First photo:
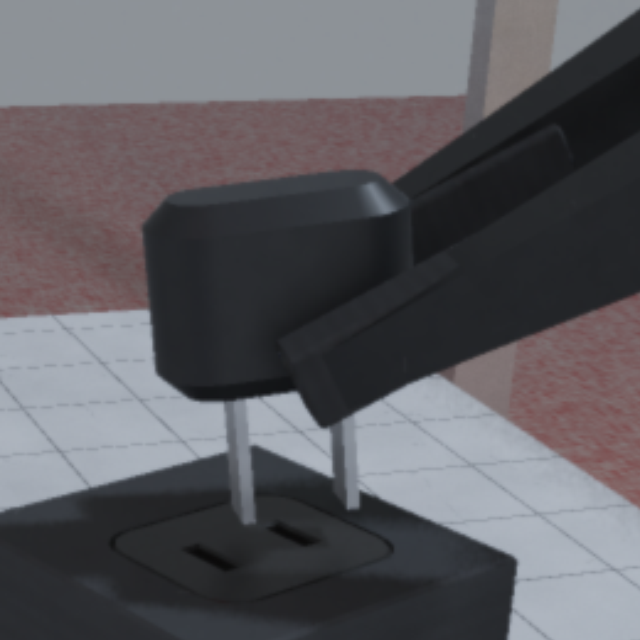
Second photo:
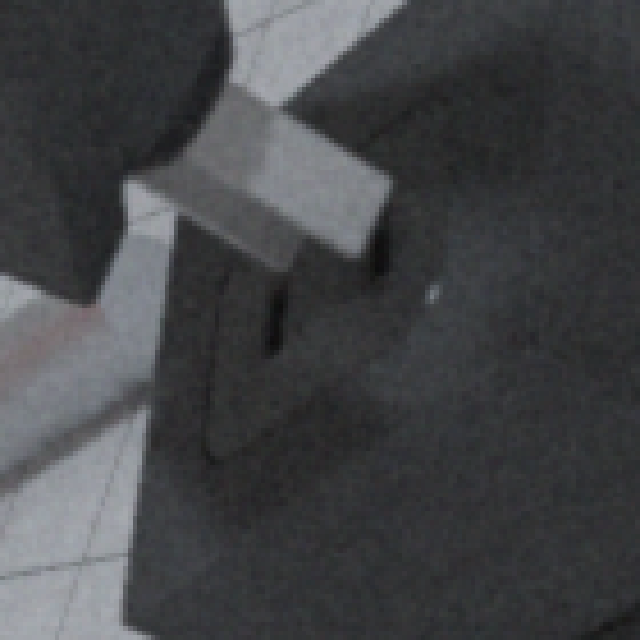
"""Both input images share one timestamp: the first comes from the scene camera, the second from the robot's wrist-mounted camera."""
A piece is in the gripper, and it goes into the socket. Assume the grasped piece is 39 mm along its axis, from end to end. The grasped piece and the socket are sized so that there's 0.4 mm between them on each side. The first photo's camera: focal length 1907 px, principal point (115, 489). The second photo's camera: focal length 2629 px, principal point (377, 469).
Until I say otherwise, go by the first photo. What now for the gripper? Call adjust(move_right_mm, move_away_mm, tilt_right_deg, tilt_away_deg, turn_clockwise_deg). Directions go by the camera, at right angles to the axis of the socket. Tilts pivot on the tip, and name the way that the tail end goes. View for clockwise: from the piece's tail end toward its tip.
adjust(-4.8, -3.7, 8, -1, -30)
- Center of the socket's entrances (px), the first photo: (252, 545)
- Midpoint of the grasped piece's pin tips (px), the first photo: (295, 509)
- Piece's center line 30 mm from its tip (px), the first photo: (279, 266)
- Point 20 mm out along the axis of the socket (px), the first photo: (263, 385)
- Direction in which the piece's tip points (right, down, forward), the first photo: [0.10, 0.93, 0.35]
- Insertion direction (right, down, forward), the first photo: [-0.04, 0.93, 0.37]
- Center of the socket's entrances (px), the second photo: (324, 280)
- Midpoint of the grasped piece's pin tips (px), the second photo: (339, 230)
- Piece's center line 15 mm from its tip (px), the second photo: (173, 129)
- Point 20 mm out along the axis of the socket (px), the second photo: (115, 158)
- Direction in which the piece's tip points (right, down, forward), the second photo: [0.81, 0.46, 0.37]
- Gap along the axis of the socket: 3.4 mm
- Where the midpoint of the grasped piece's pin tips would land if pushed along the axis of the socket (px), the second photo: (373, 251)
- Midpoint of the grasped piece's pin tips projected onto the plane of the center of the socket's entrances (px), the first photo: (293, 535)
